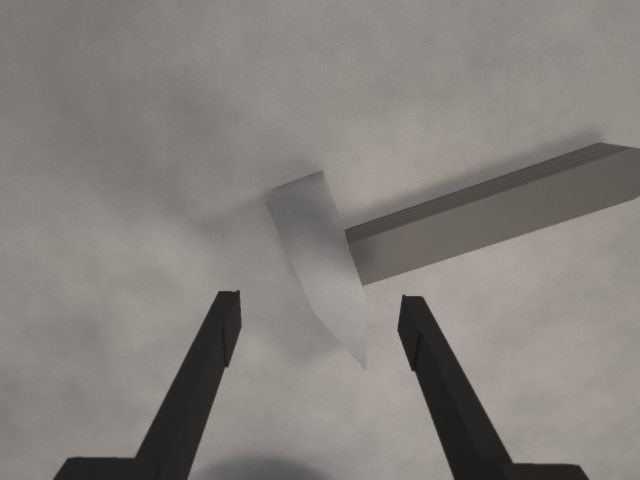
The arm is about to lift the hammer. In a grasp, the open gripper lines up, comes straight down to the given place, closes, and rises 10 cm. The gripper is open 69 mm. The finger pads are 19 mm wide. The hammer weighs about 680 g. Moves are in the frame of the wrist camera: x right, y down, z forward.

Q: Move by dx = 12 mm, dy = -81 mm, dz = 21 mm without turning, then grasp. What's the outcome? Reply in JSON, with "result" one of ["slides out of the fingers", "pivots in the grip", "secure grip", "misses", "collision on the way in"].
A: {"result": "misses"}
